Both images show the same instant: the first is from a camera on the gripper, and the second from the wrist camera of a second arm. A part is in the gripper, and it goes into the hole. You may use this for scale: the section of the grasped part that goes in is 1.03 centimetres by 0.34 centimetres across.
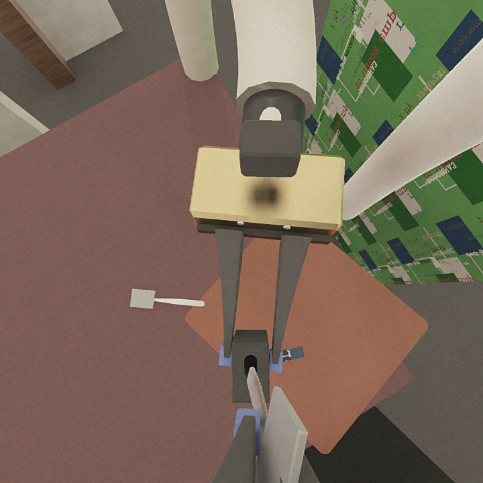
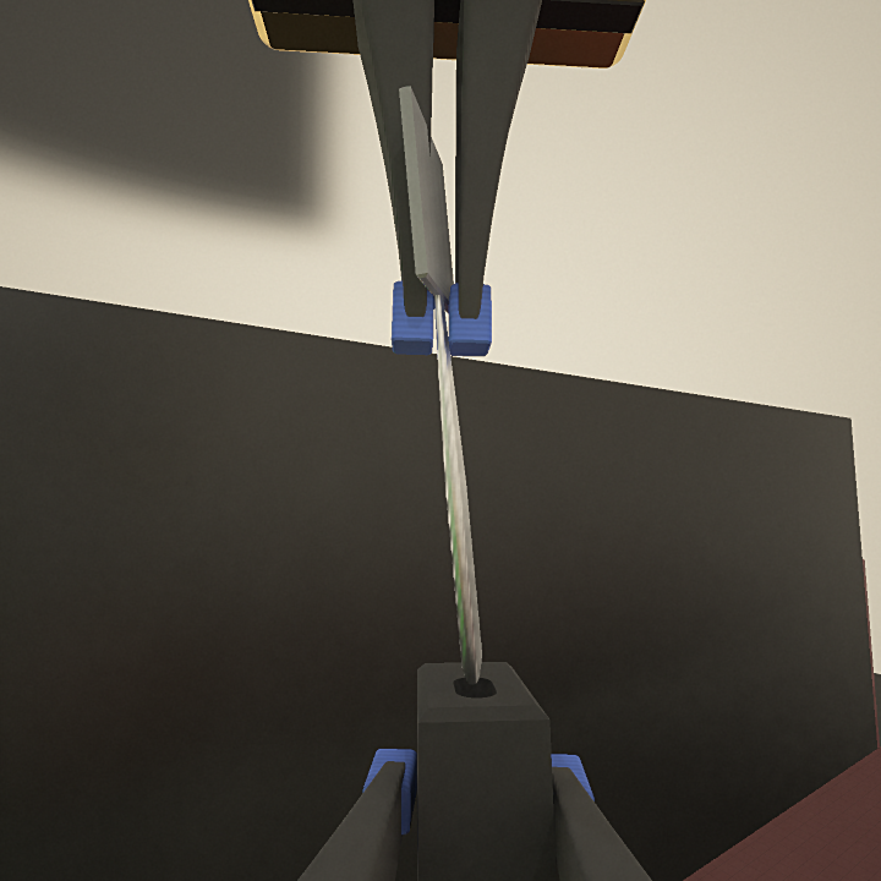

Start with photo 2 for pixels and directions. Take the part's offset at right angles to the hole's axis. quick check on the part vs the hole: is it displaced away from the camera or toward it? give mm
away from the camera, 4.1 mm
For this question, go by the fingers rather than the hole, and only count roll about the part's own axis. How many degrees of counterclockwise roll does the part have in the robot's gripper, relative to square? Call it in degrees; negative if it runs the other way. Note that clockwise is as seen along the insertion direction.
-15
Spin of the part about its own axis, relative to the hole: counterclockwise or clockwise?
clockwise
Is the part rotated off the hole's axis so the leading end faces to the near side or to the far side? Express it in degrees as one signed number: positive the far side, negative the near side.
8
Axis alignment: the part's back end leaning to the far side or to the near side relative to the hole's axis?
near side
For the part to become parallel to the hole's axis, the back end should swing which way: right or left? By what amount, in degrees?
right, 4 degrees
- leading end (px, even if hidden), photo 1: [250, 373]
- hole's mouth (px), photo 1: [250, 366]
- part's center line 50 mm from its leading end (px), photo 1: [257, 397]
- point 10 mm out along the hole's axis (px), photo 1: [250, 372]
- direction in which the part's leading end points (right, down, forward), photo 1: [-0.04, 0.21, 0.98]
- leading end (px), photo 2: [474, 678]
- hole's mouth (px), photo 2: [474, 686]
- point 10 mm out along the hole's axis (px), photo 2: [473, 637]
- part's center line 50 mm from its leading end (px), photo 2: [453, 454]
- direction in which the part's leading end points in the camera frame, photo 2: [0.09, 0.99, -0.04]
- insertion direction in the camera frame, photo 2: [0.01, 0.99, -0.17]
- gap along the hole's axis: 0.6 mm
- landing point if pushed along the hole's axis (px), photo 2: [474, 681]
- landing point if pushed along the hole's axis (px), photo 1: [250, 373]
